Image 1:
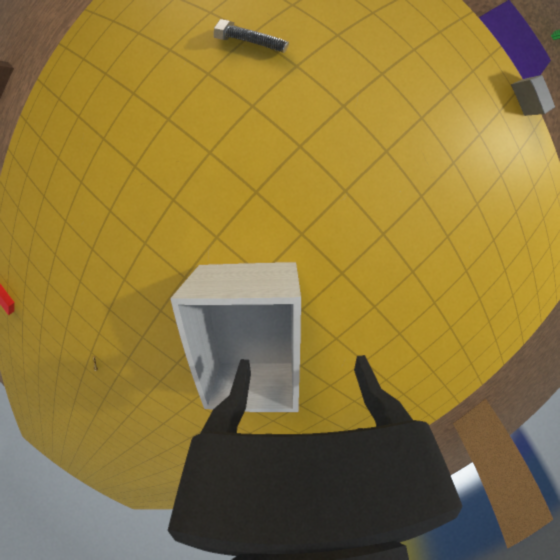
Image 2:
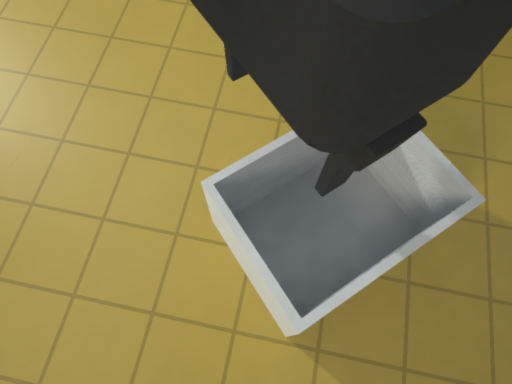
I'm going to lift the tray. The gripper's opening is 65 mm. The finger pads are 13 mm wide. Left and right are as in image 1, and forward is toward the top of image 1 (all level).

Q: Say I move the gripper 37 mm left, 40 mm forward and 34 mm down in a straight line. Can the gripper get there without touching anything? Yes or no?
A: No
